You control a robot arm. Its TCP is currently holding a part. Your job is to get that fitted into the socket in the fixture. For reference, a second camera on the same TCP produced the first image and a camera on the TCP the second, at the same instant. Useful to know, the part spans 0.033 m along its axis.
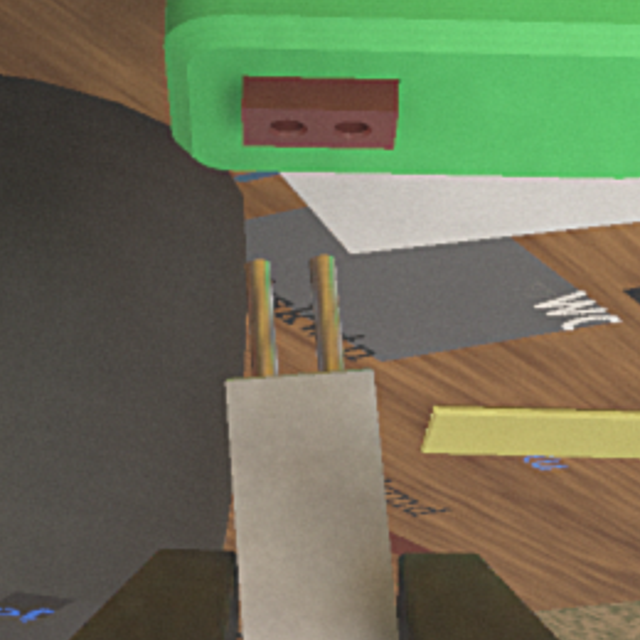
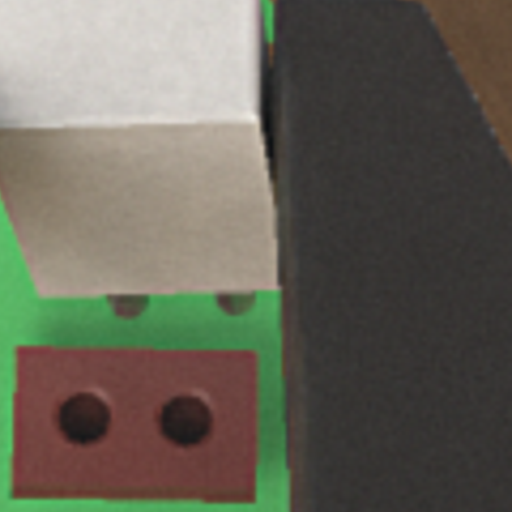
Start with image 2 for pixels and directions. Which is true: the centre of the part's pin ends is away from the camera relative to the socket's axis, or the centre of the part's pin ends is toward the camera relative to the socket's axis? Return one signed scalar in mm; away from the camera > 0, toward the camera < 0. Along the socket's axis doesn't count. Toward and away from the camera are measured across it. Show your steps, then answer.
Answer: Image 2: leading end at (182, 297), socket at (135, 416)
Image 1: leading end at (289, 262), socket at (319, 129)
Let g be the gap along the axis, d the offset away from image 2's camera, and s the offset to the right in image 2
s ≈ 2.1 mm
In image 2 it looks 5.7 mm out along the axis: 0.27 g + 0.96 d - 0.02 s = 5.7
In image 1 it looks 10.4 mm out along the axis: 0.91 g + 0.42 d - 0.01 s = 10.4
Solving: g = 10.0 mm, d = 3.2 mm
Final answer: 3.2
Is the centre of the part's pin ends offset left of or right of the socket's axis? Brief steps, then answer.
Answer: Leading end at (182, 297), socket at (135, 416)
Gap along the axis ≈ 10.1 mm
Pushed straight in, it lands at (179, 358)
Its miss has a component of 42.4 px right
Scale that way ≈ 20.04 px/mm
Offset = 42.4 / 20.04 = 2.1 mm
Final answer: right
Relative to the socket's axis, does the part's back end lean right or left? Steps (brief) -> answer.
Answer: Leading end at (182, 297)
30 mm back along its center line: (122, 75)
If it were straight, that would be at (192, 70)
The difference has a component of 70.0 px left
At about 25.1 px/mm, that's 70.0 / 25.1 = 2.8 mm
Its back end leans asin(2.8 / 30) = 5° that way, so its leading end points right
Final answer: left
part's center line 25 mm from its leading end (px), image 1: (314, 574)
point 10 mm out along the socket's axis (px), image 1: (317, 247)
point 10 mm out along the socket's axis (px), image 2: (135, 359)
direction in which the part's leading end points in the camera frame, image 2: [0.09, 0.34, 0.94]
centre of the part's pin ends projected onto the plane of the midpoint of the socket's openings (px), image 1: (291, 145)
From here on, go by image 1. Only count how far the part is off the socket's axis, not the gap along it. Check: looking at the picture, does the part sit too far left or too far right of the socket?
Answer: Too far left
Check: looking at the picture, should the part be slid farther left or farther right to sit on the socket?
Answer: Farther right
